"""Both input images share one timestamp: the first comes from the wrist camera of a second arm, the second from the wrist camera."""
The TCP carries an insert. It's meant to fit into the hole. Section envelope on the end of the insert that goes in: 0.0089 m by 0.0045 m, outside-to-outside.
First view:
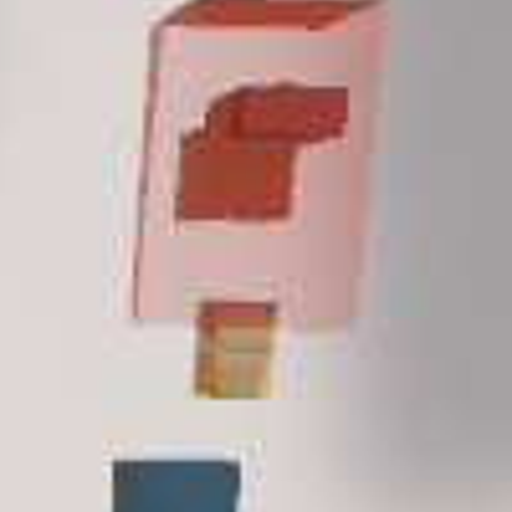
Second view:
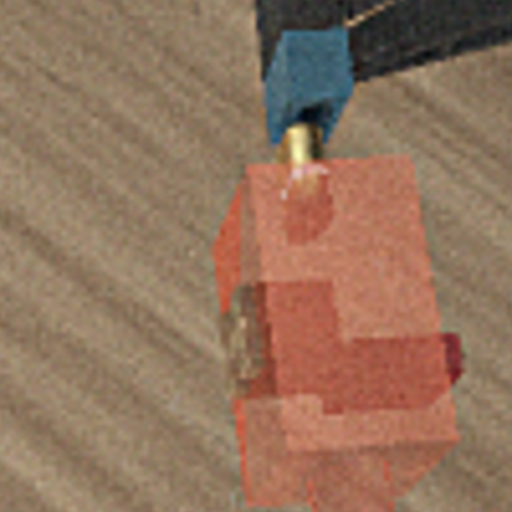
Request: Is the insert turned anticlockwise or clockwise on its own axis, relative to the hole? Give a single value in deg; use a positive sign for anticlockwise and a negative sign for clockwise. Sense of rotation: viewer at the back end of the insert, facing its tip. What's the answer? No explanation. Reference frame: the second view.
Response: -1

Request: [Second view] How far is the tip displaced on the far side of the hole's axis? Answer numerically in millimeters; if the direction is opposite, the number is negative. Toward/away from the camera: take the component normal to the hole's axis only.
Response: -8.2

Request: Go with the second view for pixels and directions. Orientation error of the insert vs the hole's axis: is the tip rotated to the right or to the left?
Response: Left

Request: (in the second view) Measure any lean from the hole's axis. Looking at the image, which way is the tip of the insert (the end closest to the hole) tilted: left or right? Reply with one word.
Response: left
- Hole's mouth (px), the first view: (176, 459)
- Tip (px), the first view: (230, 397)
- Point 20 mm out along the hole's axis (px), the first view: (183, 283)
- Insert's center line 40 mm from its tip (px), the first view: (260, 43)
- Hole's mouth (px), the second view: (310, 122)
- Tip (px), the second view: (297, 143)
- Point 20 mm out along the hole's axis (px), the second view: (326, 266)
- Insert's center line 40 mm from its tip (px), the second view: (343, 449)
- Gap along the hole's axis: 7.0 mm
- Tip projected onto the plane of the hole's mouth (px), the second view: (292, 92)
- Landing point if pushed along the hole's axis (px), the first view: (227, 456)

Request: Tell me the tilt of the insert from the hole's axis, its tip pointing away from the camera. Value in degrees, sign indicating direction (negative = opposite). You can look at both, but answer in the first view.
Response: 1

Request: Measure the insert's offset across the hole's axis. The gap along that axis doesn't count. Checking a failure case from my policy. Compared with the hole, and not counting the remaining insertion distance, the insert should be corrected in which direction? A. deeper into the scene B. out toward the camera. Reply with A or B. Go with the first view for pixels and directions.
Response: B

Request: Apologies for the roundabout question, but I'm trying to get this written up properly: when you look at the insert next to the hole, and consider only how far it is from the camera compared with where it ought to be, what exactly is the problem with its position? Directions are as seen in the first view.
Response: It's too far from the camera
